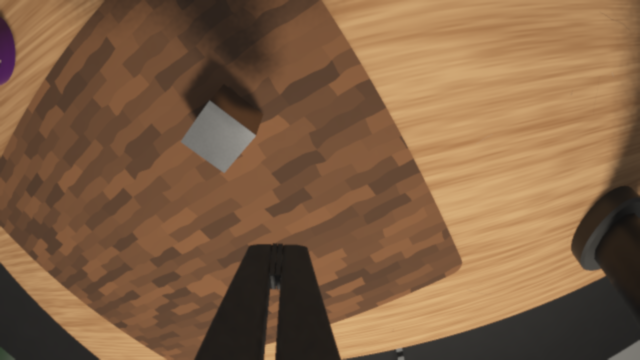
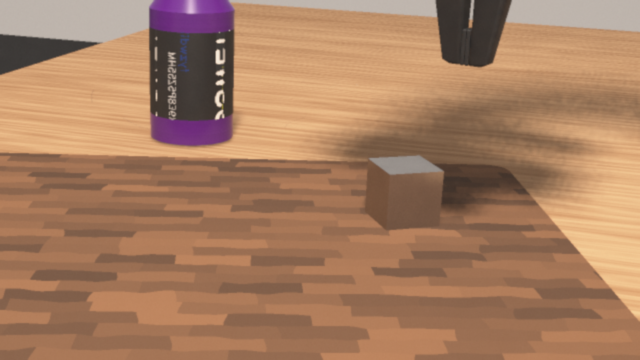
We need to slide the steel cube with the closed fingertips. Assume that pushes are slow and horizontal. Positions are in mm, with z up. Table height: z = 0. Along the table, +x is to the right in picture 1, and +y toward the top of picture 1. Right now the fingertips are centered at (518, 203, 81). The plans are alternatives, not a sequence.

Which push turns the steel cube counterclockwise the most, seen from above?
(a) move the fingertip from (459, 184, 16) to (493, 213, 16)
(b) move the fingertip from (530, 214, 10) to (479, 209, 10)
(a)

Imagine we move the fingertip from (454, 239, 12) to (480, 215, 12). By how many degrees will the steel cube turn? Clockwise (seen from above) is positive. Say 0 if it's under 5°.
-36

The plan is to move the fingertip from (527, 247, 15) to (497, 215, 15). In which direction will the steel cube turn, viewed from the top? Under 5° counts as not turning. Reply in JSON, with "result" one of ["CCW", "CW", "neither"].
{"result": "CW"}

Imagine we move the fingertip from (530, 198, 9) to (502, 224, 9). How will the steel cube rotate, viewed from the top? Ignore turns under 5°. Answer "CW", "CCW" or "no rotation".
CCW

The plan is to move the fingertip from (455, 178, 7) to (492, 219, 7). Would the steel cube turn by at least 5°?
Yes.
